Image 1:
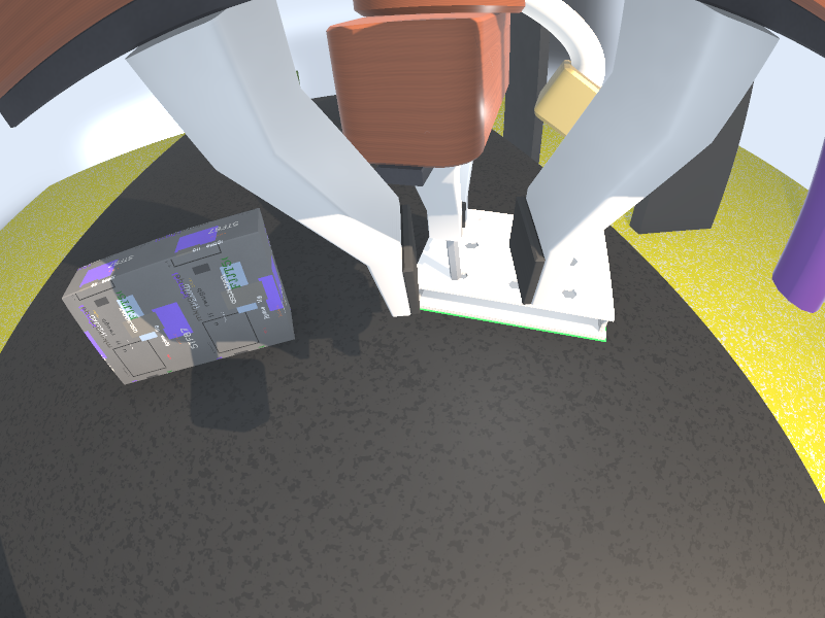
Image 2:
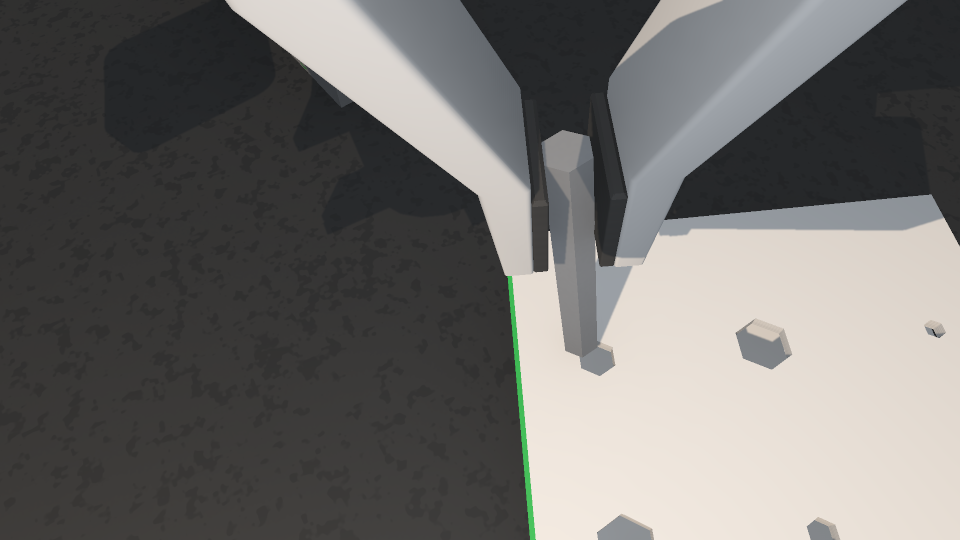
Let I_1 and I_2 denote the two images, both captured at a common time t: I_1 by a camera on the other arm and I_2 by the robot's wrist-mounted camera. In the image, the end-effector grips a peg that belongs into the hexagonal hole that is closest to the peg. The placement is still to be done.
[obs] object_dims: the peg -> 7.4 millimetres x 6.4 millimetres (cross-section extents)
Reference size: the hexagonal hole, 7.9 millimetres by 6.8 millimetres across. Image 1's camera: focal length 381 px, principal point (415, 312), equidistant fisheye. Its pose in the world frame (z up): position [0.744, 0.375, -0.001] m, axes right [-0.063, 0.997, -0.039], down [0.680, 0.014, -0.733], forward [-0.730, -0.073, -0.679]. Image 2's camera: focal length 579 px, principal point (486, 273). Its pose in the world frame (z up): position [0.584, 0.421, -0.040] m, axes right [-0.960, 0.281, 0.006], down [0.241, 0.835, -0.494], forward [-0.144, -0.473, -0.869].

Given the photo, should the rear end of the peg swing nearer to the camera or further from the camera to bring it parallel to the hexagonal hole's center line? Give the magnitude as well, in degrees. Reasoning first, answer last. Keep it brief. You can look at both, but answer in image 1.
If it were straight, the peg would be seen about 47° from end-on
It's seen about 44° from end-on
Its rear end leans 47 - 44 = 3° nearer to the camera, so its tip points further from the camera
Answer: further, 3°
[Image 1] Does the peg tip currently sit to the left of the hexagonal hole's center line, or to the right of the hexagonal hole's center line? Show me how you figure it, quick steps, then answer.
Tip at (455, 276), hexagonal hole at (462, 275)
Gap along the axis ≈ 0.5 mm
Pushed straight in, it lands at (455, 277)
Its miss has a component of 6.5 px to the left
Scale that way ≈ 1.56 px/mm
Offset = 6.5 / 1.56 = 4.2 mm
Answer: left
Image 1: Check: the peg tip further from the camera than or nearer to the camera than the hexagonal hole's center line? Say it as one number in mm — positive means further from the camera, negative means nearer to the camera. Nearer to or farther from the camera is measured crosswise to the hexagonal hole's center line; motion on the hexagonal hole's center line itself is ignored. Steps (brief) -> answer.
Image 1: tip at (455, 276), hexagonal hole at (462, 275)
Image 2: tip at (580, 341), hexagonal hole at (596, 357)
Let g be the gap along the axis, d the offset away from image 1's camera, and s the offset to the right in image 1
s ≈ -4.1 mm
In image 1 it looks -1.1 mm out along the axis: 0.74 g + 0.68 d + 0.01 s = -1.1
In image 2 it looks -3.9 mm across the axis (right is positive): 0.86 d + 0.51 s = -3.9
Solving: g = 0.5 mm, d = -2.1 mm
Answer: -2.1
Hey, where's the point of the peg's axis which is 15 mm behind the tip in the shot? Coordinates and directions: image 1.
(453, 259)
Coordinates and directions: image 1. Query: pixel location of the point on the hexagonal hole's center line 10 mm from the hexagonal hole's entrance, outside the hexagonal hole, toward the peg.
(462, 263)
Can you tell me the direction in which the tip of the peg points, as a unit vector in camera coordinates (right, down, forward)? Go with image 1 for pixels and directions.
[0.15, 0.62, 0.77]
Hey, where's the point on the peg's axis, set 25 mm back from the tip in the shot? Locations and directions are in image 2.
(575, 275)
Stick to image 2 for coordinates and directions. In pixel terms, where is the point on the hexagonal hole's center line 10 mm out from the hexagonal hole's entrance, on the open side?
(601, 338)
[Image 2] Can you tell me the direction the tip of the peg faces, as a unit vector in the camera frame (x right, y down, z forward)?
[0.17, 0.54, 0.83]
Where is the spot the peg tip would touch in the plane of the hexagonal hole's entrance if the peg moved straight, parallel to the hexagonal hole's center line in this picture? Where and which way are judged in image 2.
(579, 341)
